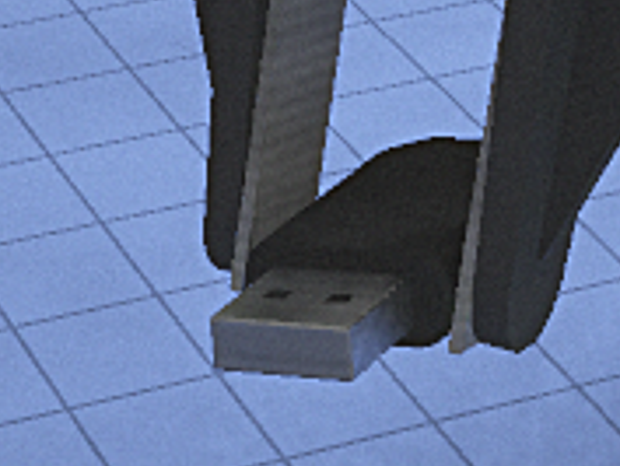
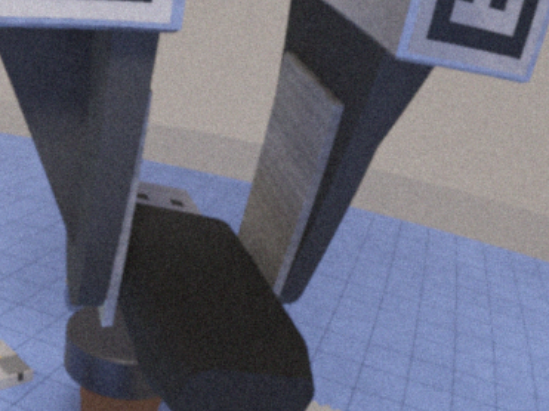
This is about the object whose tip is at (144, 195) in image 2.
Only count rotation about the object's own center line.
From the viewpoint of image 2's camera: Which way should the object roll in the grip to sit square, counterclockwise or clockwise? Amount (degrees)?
11° counterclockwise
